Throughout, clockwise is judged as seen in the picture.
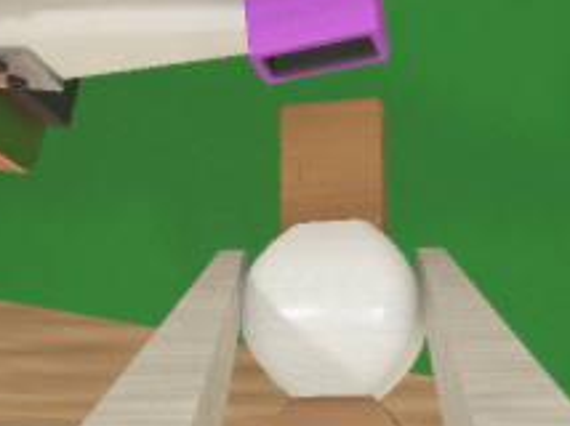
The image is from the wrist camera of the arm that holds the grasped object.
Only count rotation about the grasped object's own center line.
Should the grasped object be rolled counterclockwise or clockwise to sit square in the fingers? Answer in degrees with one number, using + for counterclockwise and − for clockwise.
-10
